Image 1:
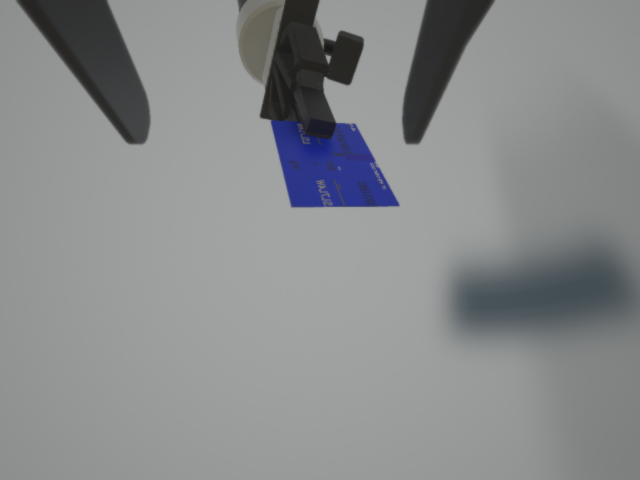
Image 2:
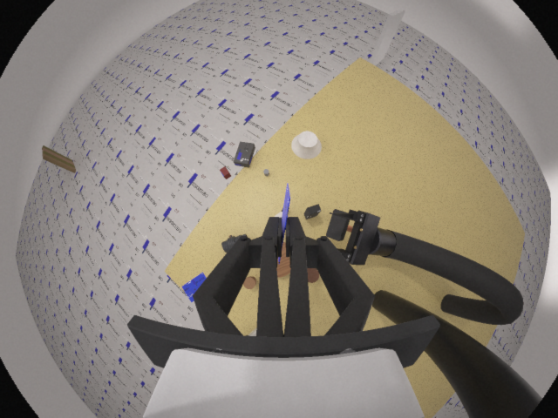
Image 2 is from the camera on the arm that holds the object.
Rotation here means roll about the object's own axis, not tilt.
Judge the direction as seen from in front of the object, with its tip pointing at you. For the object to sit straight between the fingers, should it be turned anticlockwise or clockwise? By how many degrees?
9° clockwise
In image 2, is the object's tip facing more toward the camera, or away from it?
away
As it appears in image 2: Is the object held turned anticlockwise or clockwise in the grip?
clockwise
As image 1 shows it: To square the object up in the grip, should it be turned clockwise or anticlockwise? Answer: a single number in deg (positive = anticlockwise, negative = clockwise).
-9
